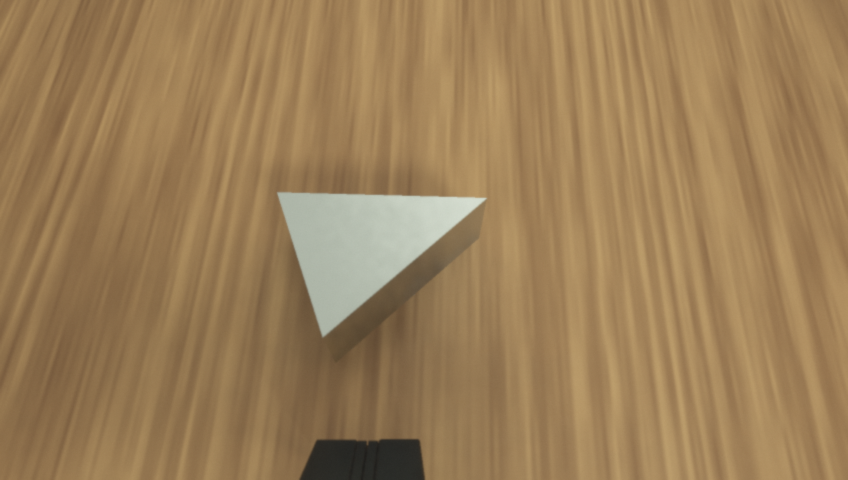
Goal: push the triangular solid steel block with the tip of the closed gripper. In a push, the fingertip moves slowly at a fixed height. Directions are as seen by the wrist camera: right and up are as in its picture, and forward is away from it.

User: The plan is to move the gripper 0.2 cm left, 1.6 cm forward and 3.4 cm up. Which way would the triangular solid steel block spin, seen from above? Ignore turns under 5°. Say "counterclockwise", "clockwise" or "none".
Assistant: clockwise

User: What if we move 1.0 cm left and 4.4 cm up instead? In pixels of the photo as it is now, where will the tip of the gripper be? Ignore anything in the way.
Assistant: [317, 232]

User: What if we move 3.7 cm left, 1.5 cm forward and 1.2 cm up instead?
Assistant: [203, 385]

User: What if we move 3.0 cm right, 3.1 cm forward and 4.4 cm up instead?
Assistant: [503, 234]
